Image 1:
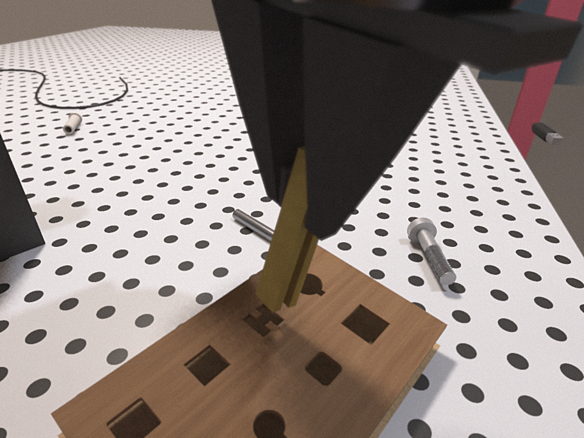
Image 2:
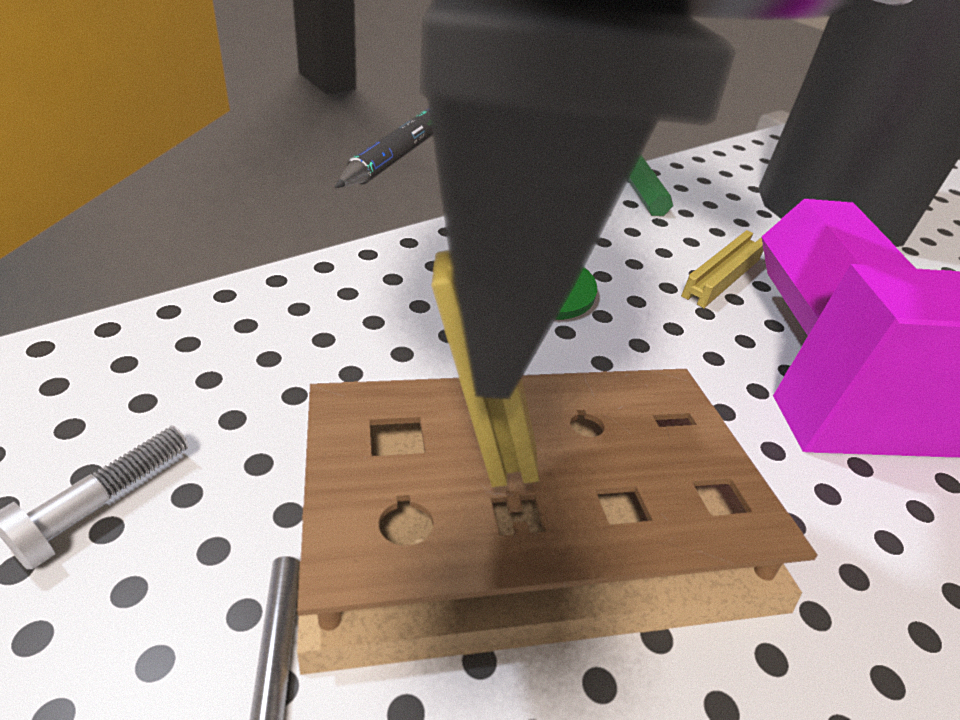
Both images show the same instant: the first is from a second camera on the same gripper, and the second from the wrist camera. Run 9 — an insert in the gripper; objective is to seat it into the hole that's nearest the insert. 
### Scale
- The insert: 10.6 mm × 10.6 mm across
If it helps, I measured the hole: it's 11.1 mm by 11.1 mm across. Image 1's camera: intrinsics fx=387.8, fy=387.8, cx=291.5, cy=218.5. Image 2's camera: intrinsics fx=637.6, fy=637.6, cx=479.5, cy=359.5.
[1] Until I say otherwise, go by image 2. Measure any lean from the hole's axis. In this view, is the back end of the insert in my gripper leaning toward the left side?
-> Yes
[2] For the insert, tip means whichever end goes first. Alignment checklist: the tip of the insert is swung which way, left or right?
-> right
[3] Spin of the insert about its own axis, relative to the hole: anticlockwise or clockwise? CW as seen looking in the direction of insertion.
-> clockwise
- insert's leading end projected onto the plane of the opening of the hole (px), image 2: [509, 502]
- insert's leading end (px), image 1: [274, 301]
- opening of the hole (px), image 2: [518, 513]
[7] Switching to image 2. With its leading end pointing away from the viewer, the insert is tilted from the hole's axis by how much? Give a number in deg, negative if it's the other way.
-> 6.1
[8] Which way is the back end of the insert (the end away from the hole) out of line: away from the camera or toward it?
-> Toward it
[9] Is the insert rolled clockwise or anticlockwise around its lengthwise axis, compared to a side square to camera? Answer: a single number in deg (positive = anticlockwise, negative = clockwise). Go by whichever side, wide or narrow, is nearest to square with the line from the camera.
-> -9.3
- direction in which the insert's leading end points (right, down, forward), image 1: [-0.28, 0.88, 0.38]
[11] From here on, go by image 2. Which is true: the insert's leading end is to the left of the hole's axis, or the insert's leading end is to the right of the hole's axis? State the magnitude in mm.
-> left, 2.6 mm
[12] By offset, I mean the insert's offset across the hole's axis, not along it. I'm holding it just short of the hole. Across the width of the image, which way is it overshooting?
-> To the left.
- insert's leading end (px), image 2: [515, 467]
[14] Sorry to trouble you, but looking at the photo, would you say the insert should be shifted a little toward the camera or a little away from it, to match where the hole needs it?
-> toward
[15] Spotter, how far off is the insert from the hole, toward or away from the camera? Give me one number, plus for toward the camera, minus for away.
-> -2.8 mm
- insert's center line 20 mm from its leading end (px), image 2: [499, 406]
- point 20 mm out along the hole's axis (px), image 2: [529, 453]
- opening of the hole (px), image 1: [263, 319]
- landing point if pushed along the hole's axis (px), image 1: [272, 322]
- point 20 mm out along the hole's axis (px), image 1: [266, 282]
